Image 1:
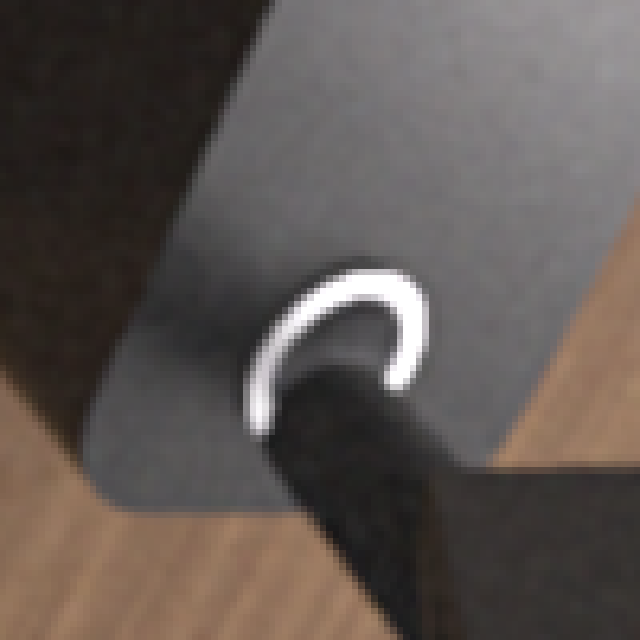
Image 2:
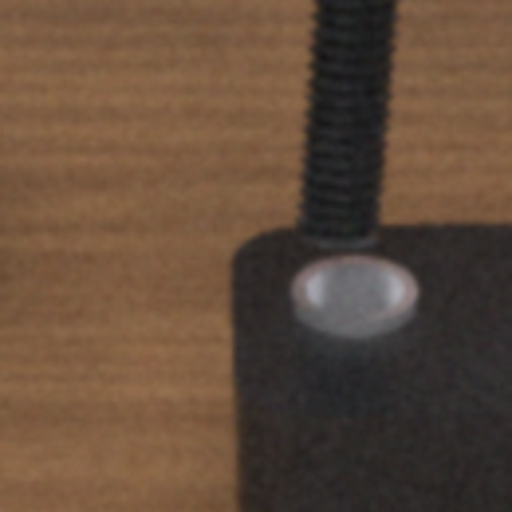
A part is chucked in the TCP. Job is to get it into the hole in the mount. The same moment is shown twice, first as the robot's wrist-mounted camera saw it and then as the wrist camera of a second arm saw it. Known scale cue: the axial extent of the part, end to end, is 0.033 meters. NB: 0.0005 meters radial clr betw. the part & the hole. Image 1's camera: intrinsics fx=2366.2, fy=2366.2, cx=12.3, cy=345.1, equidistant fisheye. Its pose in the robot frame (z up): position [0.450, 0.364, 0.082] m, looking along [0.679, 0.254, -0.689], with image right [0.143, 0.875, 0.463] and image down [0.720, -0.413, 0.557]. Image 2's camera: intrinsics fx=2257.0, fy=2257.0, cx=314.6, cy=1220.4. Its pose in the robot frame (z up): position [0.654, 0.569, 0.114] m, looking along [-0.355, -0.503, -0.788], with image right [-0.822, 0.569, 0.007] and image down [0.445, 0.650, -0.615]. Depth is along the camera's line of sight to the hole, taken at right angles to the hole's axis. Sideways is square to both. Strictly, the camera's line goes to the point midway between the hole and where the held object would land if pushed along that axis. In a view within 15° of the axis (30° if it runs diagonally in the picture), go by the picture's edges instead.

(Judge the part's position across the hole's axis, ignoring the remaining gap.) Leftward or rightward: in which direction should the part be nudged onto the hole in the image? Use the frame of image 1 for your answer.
Rightward
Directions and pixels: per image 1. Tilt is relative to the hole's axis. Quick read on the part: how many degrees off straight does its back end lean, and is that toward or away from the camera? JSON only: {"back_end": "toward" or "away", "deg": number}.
{"back_end": "toward", "deg": 14}
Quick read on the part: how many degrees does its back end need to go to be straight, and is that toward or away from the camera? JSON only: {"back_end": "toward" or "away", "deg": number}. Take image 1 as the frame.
{"back_end": "away", "deg": 14}
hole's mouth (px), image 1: (337, 362)
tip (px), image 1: (328, 422)
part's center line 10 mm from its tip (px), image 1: (407, 521)
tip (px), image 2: (337, 238)
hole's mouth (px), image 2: (354, 289)
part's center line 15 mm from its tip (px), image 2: (351, 57)
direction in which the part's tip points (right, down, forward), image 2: [-0.08, 0.79, 0.61]
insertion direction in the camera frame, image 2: [-0.01, 0.62, 0.79]
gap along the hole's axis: 3.5 mm
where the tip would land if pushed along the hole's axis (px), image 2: (336, 275)
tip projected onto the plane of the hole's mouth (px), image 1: (292, 385)
